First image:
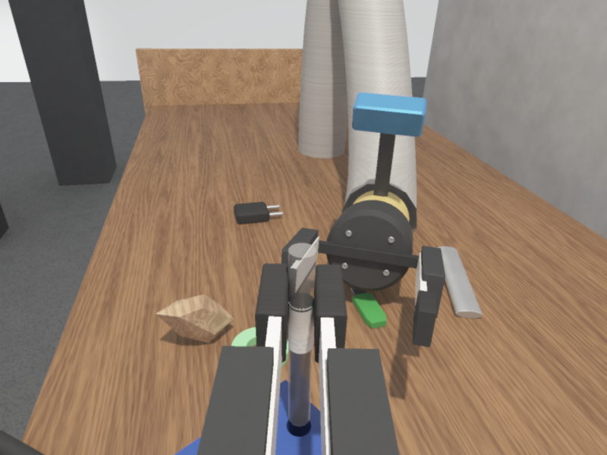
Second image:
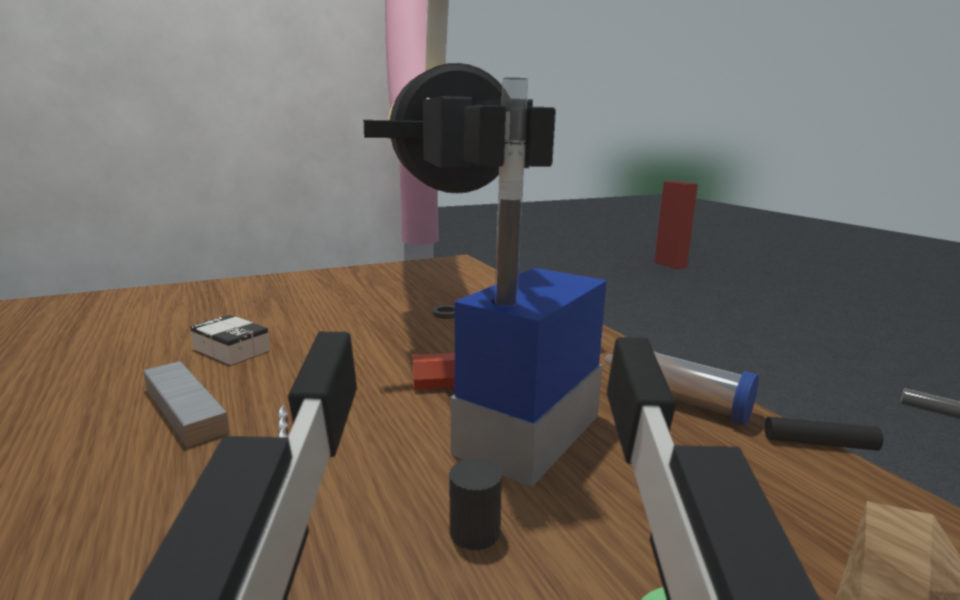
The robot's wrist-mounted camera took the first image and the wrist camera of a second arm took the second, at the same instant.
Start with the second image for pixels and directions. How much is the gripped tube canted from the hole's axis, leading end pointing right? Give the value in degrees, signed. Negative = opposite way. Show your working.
Leading end at (506, 303)
50 mm back along its center line: (510, 183)
If it were straight, that would be at (509, 183)
The difference has a component of 1.4 px right
At about 2.54 px/mm, that's 1.4 / 2.54 = 0.6 mm
Its back end leans asin(0.6 / 50) = 1° that way, so its leading end points left
=> -1
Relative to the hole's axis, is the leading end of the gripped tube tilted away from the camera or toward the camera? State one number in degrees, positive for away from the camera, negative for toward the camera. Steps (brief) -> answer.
If it were straight, the gripped tube would be seen about 72° from end-on
It's seen about 72° from end-on
Its back end leans 72 - 72 = 0°
=> 0
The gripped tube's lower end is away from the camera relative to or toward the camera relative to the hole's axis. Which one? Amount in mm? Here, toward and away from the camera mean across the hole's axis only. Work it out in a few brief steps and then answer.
The second image: leading end at (506, 303), hole at (503, 301)
The first image: leading end at (299, 417), hole at (298, 425)
Let g be the gap along the axis, d the offset away from the second image's camera, and s the offset to the right in the second image
s ≈ 1.0 mm
In the second image it looks -1.0 mm out along the axis: 0.95 g + 0.31 d = -1.0
In the first image it looks 3.2 mm out along the axis: 0.59 g - 0.78 d + 0.22 s = 3.2
Solving: g = 0.2 mm, d = -3.7 mm
=> toward, 3.7 mm
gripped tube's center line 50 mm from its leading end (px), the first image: (300, 334)
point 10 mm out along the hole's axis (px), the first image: (299, 410)
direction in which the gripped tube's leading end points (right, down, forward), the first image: [-0.01, 0.86, 0.50]
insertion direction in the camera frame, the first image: [-0.03, 0.86, 0.50]
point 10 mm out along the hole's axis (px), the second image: (504, 279)
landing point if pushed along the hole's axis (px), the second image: (506, 304)
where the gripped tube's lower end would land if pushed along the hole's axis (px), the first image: (299, 418)
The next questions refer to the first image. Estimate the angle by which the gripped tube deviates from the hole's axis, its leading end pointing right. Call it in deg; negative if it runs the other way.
1
